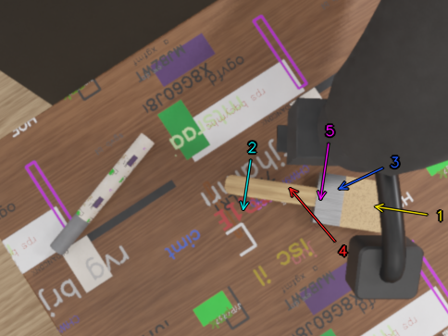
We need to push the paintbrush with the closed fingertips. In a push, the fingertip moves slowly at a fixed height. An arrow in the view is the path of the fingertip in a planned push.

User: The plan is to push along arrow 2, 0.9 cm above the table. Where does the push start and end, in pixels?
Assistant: From [250, 160] to [243, 209]

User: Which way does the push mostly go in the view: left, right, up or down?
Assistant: down

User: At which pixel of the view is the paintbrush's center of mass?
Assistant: [321, 198]

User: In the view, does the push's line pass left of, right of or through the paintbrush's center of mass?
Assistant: Left of it

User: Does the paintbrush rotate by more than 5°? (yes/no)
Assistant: yes
